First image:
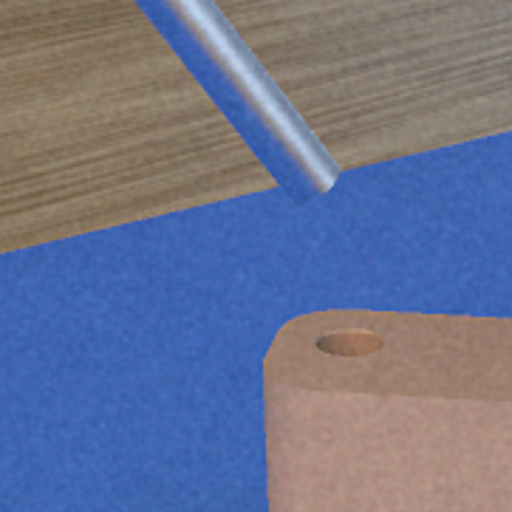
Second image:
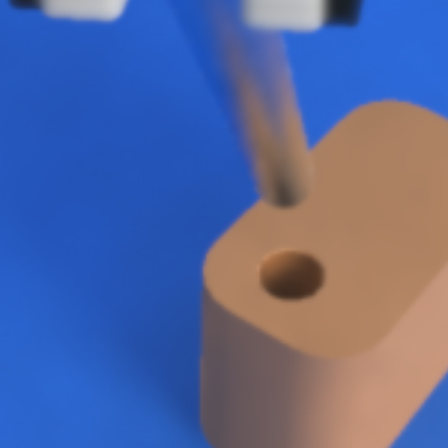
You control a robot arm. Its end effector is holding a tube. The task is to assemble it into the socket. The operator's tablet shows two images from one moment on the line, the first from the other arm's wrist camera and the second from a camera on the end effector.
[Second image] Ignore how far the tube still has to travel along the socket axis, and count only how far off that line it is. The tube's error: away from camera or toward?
Toward the camera.

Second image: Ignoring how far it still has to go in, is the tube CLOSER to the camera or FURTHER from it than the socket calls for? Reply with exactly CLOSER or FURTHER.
CLOSER

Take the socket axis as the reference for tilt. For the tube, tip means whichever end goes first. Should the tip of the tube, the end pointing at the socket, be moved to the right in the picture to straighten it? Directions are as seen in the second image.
No

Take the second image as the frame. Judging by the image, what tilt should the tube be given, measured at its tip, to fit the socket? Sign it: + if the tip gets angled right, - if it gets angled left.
-4°

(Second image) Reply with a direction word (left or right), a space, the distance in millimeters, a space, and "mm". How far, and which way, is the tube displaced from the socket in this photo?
left 2.1 mm

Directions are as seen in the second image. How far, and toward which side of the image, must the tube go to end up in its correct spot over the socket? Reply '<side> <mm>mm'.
right 2.1mm

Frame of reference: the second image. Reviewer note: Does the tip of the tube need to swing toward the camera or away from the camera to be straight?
The tip needs to swing 35° toward the camera.

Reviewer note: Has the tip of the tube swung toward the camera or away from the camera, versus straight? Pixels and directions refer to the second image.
The tip has swung 35° away from the camera.

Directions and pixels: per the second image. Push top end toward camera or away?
away
